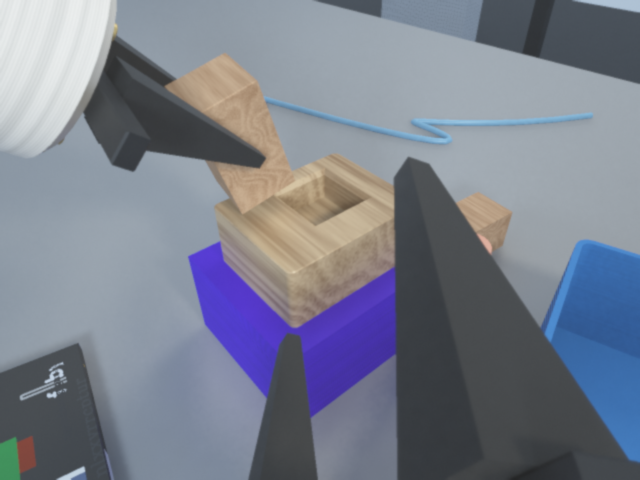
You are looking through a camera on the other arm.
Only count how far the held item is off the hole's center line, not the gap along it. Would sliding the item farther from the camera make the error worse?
Yes
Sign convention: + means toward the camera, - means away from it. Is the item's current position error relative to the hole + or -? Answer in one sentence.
The error is -.
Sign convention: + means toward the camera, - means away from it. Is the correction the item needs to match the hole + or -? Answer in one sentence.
The correction is +.
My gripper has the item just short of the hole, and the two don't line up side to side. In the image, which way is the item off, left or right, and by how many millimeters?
Left, 26.1 mm
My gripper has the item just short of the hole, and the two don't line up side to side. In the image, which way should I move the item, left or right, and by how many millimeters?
Right, 26.1 mm
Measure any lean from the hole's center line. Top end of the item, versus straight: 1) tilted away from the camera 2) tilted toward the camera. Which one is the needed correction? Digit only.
1
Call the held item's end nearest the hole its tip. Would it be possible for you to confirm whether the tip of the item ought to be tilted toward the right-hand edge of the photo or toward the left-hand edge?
It ought to be tilted toward the left-hand edge.
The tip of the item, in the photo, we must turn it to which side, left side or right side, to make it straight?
left
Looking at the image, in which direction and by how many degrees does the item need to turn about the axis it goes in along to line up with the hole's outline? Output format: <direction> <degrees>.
counterclockwise 8
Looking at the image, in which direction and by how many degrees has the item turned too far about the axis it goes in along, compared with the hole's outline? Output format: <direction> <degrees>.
clockwise 8
